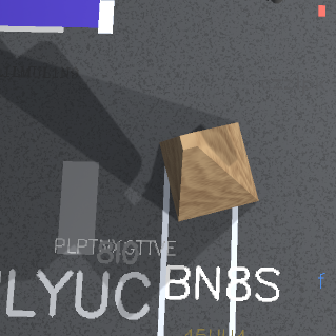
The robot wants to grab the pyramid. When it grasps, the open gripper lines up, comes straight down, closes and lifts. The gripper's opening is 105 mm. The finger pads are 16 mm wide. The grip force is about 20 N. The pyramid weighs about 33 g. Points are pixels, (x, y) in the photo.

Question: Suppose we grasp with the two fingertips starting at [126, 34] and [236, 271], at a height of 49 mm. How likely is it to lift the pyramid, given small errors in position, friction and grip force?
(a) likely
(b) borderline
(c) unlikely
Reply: a
